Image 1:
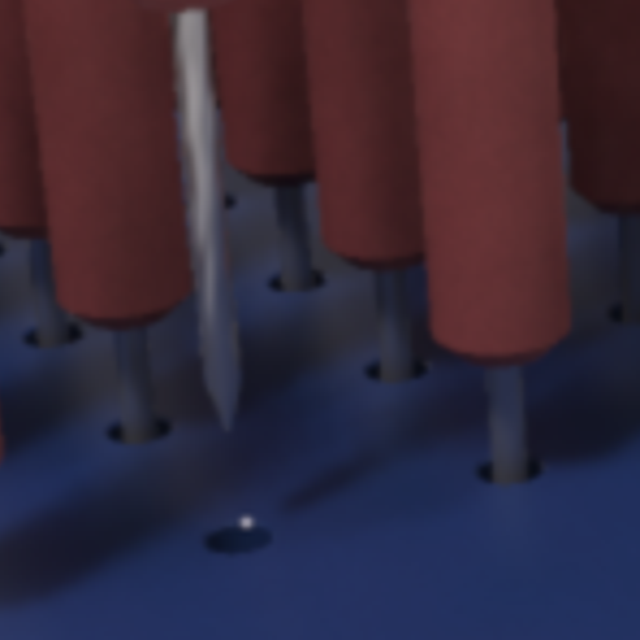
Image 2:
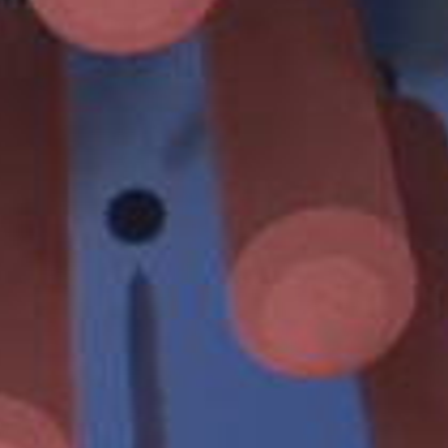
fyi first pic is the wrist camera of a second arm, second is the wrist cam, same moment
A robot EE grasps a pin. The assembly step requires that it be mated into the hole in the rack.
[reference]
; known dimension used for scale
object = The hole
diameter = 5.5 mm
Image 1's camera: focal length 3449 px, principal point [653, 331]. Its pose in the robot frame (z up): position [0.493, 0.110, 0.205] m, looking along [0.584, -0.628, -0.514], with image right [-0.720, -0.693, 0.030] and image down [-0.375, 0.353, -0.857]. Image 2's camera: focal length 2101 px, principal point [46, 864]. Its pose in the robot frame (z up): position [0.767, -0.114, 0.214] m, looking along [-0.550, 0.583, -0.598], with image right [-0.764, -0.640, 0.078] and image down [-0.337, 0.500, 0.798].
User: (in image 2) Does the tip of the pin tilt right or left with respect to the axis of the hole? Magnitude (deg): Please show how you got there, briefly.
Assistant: Tip at [138, 268]
20 mm back along its center line: [146, 393]
If it were straight, that would be at [146, 393]
The difference has a component of 0.0 px left
At about 11.87 px/mm, that's 0.0 / 11.87 = 0.0 mm
Its back end leans asin(0.0 / 20) = 0° that way
Final answer: 0°
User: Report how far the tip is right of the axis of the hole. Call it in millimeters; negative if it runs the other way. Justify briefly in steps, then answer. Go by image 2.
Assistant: Tip at [138, 268], hole at [135, 216]
Gap along the axis ≈ 9.3 mm
Pushed straight in, it lands at [135, 216]
Its miss has a component of 0.0 px right
Scale that way ≈ 10.64 px/mm
Offset = 0.0 / 10.64 = 0.0 mm
Final answer: 0.0
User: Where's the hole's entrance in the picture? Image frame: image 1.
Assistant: [238, 536]
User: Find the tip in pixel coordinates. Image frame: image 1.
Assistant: [228, 430]
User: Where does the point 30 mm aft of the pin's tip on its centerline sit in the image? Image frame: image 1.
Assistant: [193, 68]
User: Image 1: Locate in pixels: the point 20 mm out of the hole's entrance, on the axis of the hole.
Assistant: [216, 305]
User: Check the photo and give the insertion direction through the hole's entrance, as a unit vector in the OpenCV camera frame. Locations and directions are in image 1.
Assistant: [0.04, 0.92, 0.39]
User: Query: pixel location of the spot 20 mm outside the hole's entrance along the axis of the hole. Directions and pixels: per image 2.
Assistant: [142, 332]
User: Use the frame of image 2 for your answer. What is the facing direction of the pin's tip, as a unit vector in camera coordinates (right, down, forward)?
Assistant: [0.00, -0.72, 0.70]
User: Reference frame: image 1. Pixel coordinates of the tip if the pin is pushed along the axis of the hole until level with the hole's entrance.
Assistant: [238, 536]
